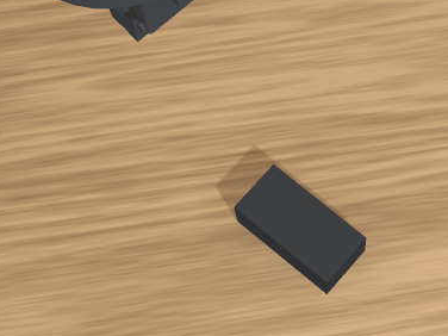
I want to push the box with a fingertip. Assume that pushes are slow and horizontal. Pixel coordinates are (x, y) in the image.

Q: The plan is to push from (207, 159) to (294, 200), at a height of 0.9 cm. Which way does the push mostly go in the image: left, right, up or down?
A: right

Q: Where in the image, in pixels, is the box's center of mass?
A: (300, 229)

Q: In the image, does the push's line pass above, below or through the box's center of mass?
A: Above it

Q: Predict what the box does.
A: It slides, and turns clockwise by about 10° (seen from above).
